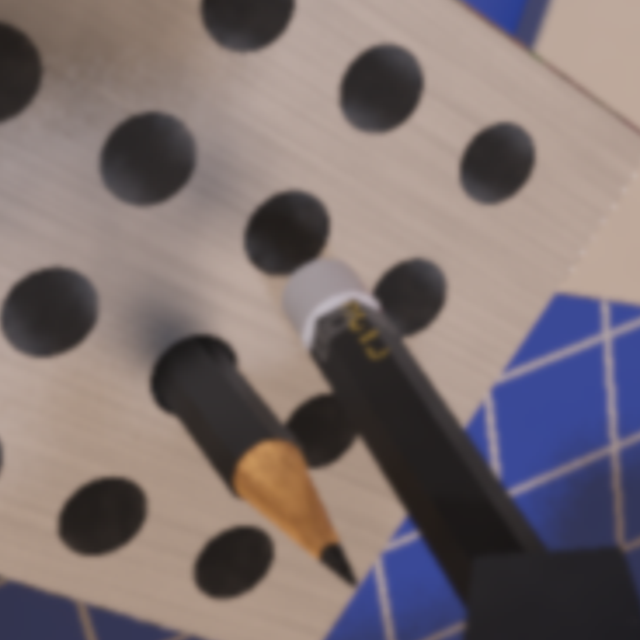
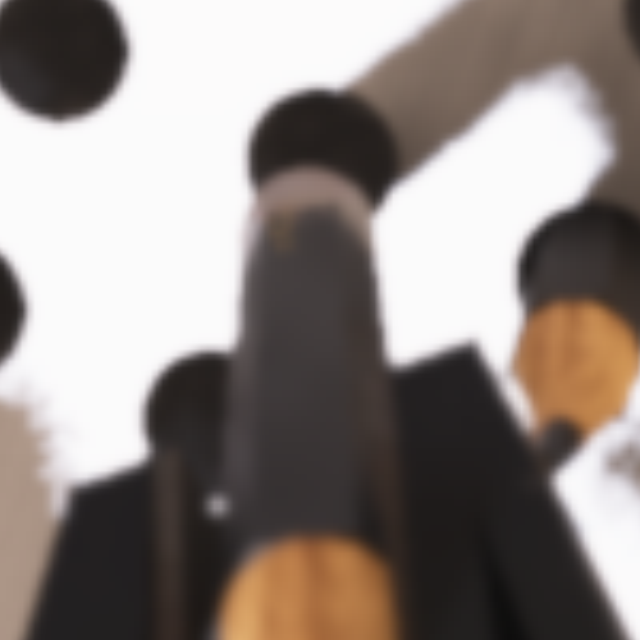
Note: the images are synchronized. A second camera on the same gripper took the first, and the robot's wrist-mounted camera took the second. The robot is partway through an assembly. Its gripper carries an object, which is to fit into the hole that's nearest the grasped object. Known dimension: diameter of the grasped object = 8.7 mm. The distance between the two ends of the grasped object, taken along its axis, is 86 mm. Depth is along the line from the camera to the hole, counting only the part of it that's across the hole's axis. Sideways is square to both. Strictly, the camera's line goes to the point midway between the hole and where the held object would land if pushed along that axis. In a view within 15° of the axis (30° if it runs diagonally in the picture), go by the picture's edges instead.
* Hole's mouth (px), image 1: (287, 233)
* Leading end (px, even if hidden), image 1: (317, 288)
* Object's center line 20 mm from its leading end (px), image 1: (390, 400)
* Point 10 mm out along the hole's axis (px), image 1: (324, 269)
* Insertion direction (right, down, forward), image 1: [-0.49, -0.38, 0.78]
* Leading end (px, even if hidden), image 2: (307, 234)
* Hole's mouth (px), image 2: (320, 162)
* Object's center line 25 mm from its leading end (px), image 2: (310, 346)
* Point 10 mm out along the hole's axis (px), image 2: (298, 192)
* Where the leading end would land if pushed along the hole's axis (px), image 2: (335, 192)
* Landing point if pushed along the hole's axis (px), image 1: (269, 240)

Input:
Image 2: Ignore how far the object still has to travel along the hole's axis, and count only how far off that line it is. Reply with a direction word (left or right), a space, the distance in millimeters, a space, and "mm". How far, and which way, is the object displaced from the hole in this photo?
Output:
right 1.0 mm

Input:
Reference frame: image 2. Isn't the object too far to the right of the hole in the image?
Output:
Yes

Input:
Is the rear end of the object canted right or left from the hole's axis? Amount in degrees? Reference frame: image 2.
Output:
8.4° right

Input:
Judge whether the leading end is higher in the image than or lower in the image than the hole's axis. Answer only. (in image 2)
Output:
Lower

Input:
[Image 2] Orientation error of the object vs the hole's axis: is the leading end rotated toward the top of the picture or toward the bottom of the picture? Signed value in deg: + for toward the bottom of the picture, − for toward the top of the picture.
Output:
-1.3

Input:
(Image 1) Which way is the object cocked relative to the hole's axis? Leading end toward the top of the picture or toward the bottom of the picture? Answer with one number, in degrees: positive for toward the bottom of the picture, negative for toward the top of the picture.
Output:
-7.6

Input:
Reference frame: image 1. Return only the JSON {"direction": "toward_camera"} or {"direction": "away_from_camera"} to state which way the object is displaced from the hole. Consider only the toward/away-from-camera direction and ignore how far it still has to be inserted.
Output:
{"direction": "toward_camera"}

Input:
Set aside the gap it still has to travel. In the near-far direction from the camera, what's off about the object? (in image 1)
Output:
It's too near the camera.
